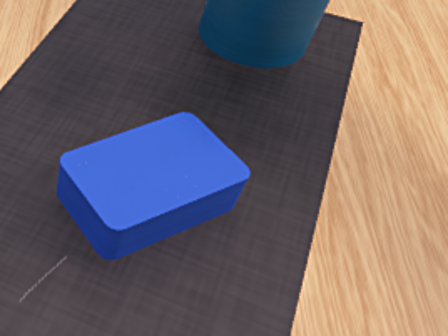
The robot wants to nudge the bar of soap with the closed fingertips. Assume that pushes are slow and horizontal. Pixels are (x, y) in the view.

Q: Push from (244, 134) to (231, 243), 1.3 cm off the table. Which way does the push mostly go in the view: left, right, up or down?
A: down

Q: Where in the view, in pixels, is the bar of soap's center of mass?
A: (149, 182)

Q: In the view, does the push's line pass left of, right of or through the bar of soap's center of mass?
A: Right of it

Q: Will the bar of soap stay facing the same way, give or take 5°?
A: No.
